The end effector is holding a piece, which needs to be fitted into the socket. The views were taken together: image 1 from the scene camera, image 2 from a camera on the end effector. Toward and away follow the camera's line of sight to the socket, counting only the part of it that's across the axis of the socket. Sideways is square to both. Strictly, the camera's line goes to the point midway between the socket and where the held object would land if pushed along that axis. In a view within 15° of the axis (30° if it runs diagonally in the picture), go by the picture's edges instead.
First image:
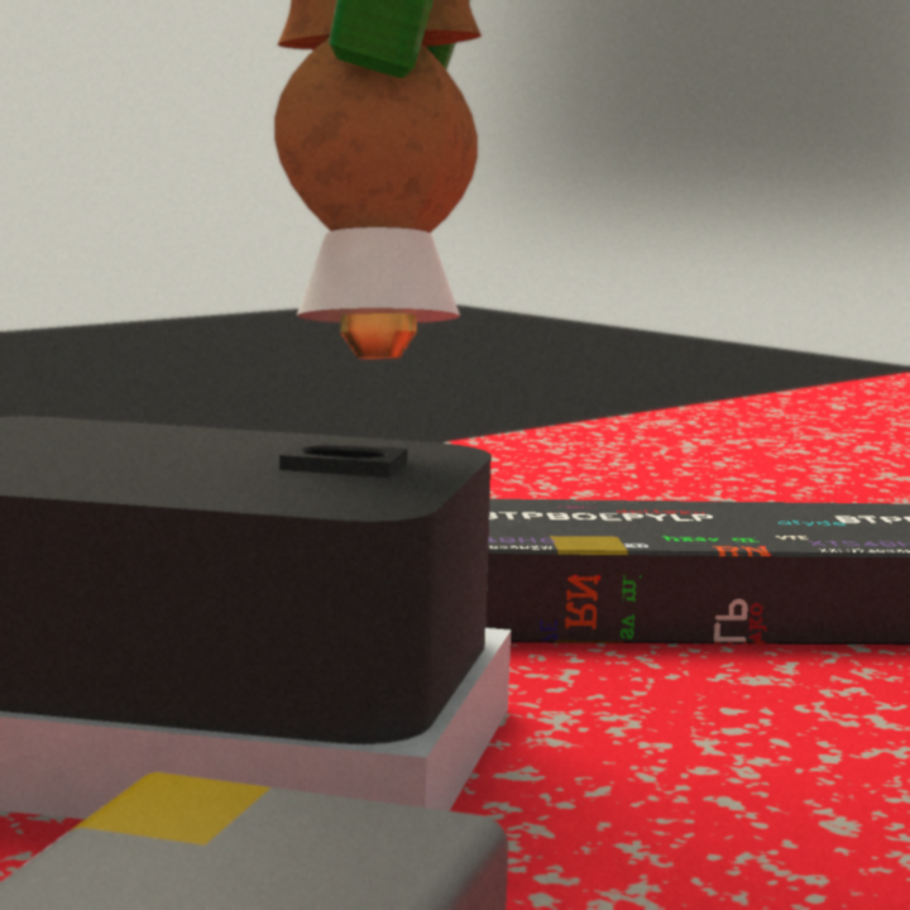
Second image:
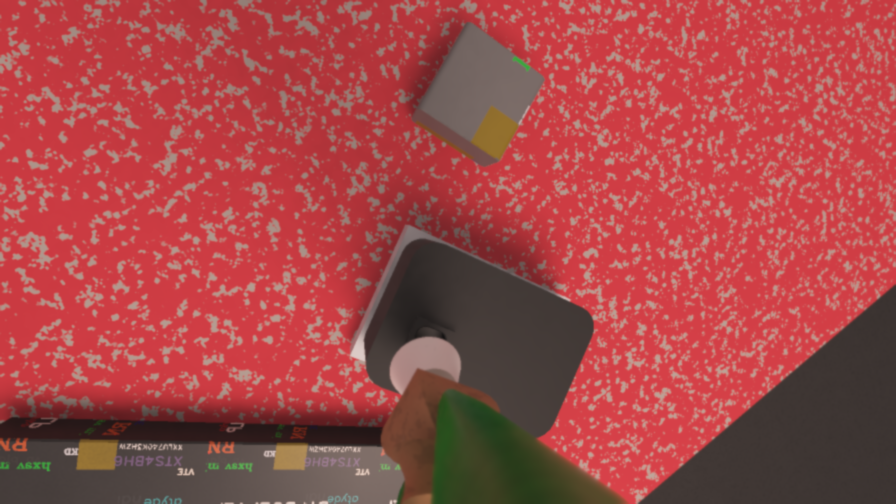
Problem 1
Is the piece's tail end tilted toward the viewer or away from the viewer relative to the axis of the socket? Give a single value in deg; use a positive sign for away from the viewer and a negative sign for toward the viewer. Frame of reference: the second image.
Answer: 10.2

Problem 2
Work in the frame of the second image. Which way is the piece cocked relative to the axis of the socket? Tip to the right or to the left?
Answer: right

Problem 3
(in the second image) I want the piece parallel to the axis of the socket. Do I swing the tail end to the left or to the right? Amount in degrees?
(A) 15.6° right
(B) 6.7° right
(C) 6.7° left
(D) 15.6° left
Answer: B

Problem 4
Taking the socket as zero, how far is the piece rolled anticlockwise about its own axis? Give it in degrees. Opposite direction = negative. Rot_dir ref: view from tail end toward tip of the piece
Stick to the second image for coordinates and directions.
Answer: -1.6
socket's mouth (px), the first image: (344, 451)
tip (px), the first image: (378, 357)
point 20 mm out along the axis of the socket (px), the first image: (347, 293)
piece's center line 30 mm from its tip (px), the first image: (378, 122)
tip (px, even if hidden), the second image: (423, 359)
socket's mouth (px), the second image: (430, 339)
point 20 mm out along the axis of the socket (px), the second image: (444, 359)
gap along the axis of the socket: 12 mm
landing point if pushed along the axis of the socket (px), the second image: (417, 347)
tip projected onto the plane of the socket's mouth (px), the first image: (376, 447)

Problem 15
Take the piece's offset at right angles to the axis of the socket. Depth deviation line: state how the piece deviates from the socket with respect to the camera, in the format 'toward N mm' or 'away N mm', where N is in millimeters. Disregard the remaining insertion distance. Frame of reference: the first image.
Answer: away 3 mm

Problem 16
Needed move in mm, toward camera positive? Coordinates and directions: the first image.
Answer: 3 mm
